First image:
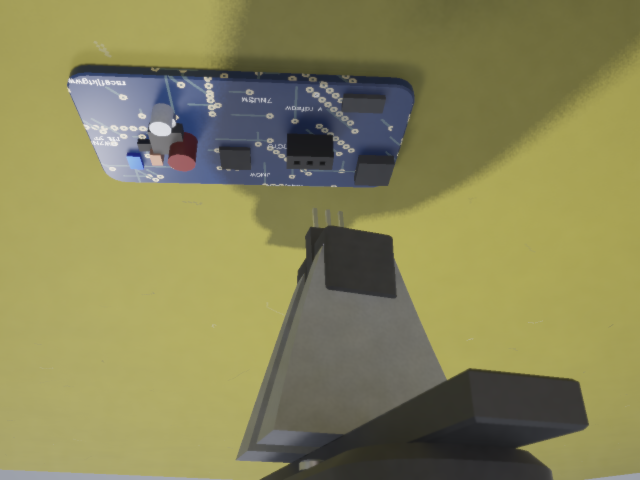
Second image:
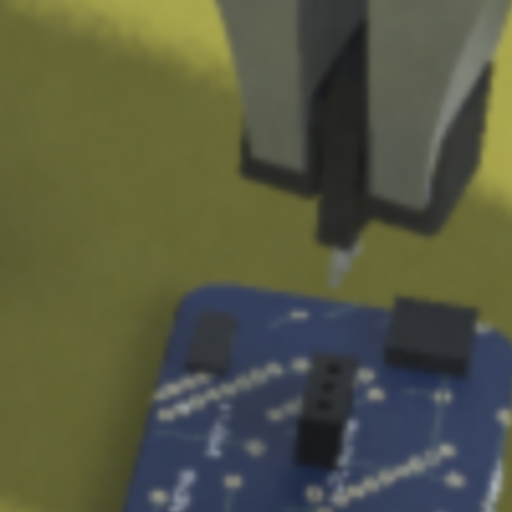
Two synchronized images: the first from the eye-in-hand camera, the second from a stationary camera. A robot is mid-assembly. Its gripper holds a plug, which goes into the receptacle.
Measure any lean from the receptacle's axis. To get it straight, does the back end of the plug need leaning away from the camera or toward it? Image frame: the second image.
Toward the camera
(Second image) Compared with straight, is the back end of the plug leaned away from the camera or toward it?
Away from the camera
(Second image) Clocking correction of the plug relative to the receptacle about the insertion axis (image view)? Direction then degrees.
CCW 13 deg
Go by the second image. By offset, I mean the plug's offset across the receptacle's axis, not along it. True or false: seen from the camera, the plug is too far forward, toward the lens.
False
